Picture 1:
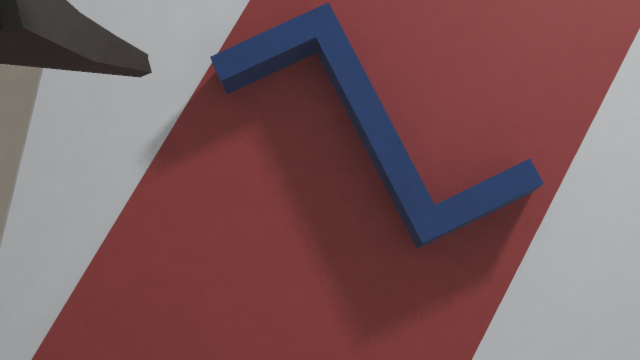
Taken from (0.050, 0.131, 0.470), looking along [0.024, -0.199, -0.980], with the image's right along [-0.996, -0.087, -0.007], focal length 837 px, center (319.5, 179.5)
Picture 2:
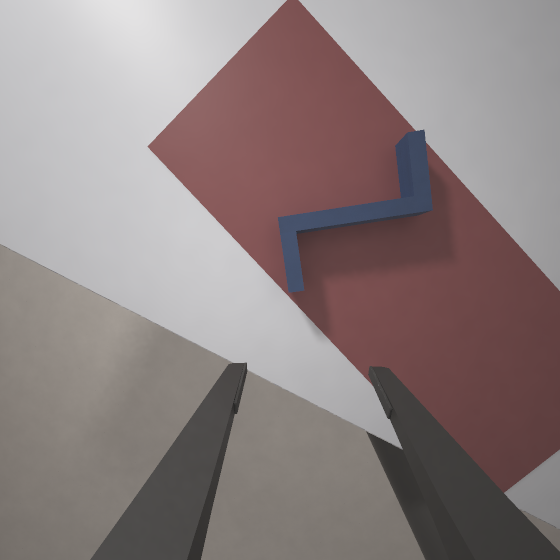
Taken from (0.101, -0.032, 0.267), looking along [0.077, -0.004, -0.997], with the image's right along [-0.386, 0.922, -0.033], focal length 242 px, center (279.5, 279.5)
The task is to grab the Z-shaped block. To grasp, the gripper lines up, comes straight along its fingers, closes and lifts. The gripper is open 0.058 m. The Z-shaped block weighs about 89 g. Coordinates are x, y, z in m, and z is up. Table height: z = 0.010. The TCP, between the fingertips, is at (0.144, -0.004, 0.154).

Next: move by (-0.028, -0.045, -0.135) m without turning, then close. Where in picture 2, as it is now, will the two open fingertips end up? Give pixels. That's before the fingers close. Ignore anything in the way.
(239, 269) and (296, 270)

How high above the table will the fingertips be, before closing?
0.009 m

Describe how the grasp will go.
A finger hits the Z-shaped block on the way in.
